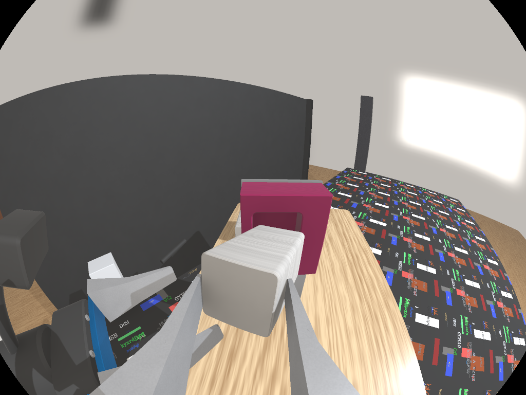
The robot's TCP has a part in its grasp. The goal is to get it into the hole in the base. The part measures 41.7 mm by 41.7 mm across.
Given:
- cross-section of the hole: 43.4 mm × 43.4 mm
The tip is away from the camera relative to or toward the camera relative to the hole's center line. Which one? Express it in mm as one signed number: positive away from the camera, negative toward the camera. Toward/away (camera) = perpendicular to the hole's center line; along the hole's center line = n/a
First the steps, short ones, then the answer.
Tip at (277, 251), hole at (276, 234)
Gap along the axis ≈ 14.7 mm
Pushed straight in, it lands at (276, 241)
Its miss has a component of 6.9 px away from the camera
Scale that way ≈ 0.88 px/mm
Offset = 6.9 / 0.88 = 7.8 mm
=> 7.8

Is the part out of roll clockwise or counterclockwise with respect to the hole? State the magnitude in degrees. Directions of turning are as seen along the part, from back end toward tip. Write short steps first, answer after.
Across its tip, its midline runs from (256, 246) to (300, 256)
Matched to the hole, that would run from (256, 247) to (300, 255)
So it's rolled about 2° clockwise
=> 2° clockwise

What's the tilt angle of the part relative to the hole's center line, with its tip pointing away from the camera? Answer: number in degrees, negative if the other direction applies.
24
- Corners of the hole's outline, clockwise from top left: (252, 213), (302, 213), (297, 252), (252, 253)
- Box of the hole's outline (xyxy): [252, 213, 302, 253]
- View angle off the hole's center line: 35°
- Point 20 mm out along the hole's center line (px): (279, 248)
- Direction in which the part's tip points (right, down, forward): [0.34, -0.07, 0.94]
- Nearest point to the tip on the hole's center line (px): (278, 244)
